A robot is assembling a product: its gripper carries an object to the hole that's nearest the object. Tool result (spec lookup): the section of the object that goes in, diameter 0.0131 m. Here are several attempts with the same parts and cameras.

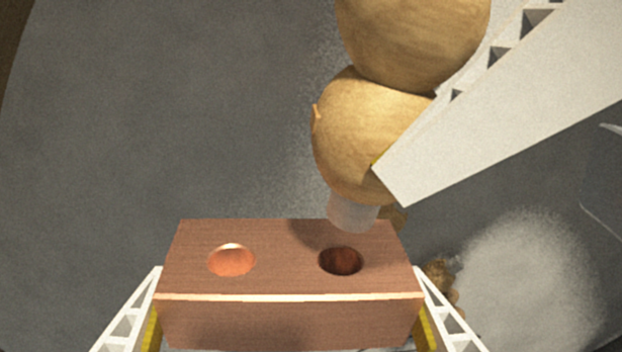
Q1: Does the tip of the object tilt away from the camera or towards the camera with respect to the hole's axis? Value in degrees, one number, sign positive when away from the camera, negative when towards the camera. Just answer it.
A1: +5.1
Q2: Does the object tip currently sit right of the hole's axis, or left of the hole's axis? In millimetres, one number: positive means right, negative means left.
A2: +0.9
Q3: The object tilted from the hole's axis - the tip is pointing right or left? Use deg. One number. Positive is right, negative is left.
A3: -8.4
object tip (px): [349, 216]
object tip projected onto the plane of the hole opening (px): [341, 266]

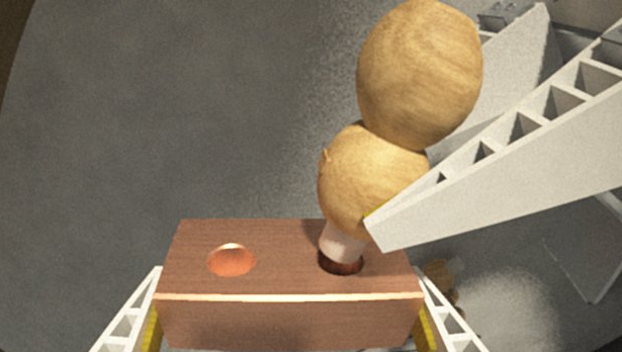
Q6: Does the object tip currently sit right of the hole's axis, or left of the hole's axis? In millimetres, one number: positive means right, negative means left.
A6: -0.8
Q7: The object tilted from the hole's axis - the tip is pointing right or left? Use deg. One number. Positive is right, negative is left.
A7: -15.5
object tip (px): [338, 249]
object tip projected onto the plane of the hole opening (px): [337, 254]

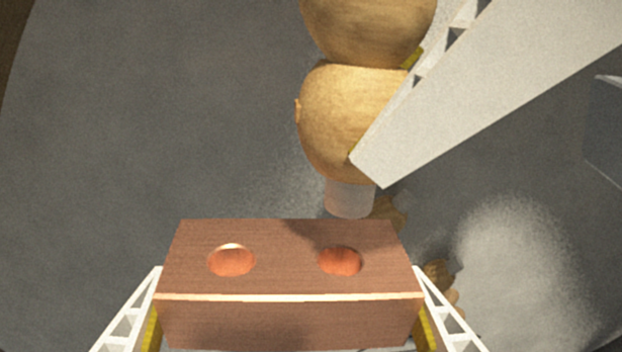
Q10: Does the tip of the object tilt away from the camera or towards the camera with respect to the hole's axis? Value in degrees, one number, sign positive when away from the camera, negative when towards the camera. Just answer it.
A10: 0.0
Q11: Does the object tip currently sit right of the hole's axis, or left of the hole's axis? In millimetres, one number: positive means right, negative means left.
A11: 0.0
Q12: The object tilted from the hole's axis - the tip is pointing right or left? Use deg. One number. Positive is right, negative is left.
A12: 0.0
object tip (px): [347, 206]
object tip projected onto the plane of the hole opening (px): [339, 259]

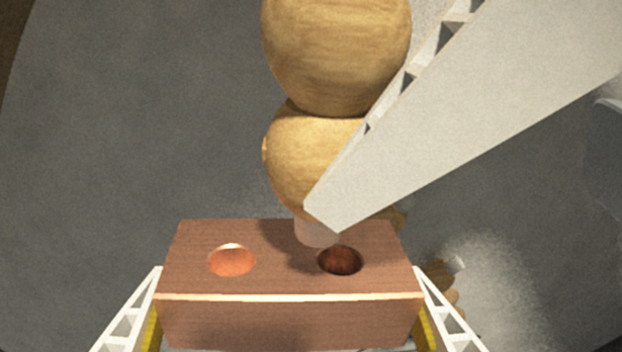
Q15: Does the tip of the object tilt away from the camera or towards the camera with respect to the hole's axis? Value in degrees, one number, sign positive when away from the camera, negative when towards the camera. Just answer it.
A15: +6.2
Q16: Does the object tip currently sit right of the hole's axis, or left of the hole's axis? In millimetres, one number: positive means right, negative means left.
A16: -7.3
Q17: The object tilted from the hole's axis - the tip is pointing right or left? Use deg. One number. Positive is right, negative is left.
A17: -1.2
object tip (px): [317, 232]
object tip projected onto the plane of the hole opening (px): [315, 258]

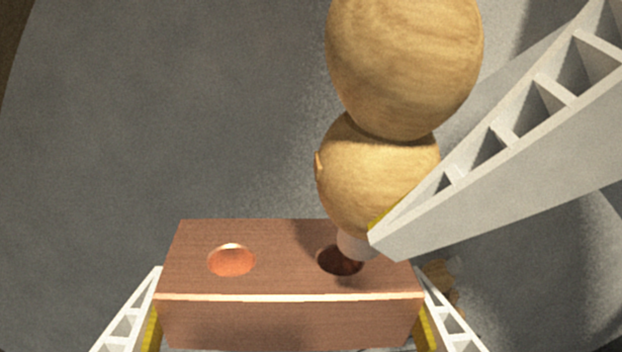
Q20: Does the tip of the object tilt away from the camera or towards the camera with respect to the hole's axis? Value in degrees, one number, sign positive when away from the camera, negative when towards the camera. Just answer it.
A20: +9.8
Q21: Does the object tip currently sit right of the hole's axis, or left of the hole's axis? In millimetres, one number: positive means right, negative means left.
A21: +4.7
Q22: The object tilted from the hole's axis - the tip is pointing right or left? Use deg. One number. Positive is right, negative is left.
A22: -3.2
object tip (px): [359, 243]
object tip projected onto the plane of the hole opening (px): [355, 265]

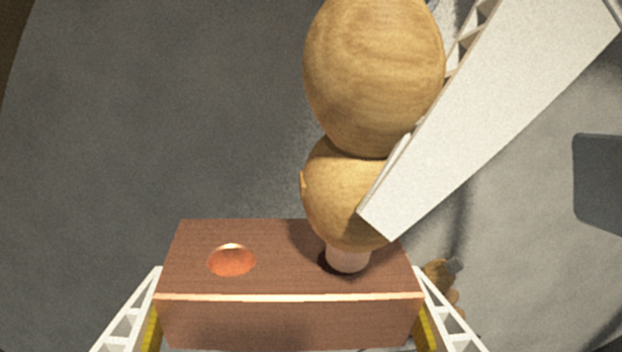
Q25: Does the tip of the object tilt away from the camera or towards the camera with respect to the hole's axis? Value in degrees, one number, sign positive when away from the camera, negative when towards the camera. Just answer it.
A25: +6.3
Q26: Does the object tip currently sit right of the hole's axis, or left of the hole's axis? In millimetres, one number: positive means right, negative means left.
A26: +2.0
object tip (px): [347, 257]
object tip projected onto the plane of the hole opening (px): [346, 259]

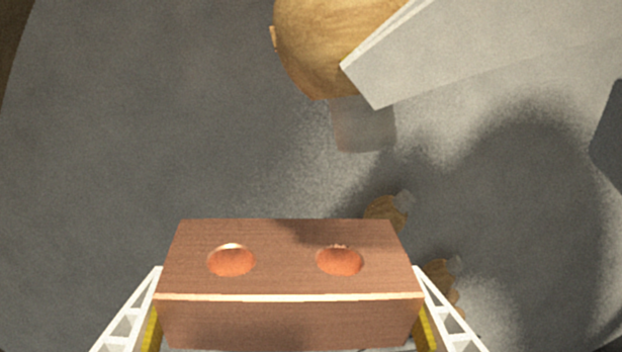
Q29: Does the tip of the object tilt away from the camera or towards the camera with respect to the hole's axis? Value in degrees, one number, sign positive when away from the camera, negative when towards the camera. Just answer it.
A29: -8.0
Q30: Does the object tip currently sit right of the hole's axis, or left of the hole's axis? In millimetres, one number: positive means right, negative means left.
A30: +2.8
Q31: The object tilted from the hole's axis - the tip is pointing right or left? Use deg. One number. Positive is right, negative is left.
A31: +15.2
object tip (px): [367, 146]
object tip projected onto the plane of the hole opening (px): [345, 284]
